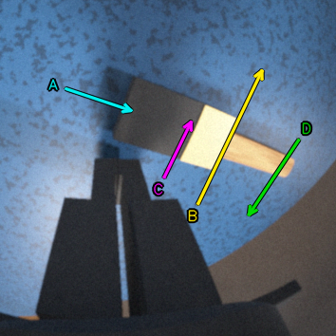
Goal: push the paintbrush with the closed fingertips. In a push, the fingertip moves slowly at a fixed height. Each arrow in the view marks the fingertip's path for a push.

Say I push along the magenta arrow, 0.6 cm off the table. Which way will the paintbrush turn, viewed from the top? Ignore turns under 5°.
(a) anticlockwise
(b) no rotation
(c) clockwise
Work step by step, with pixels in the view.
The push goes from (164, 177) to (191, 121).
In the view, it goes mostly up.
The center of mass is at (218, 140).
The push's line passes left of the center of mass.
Pushing up, left of the center of mass, turns it clockwise.
Answer: c
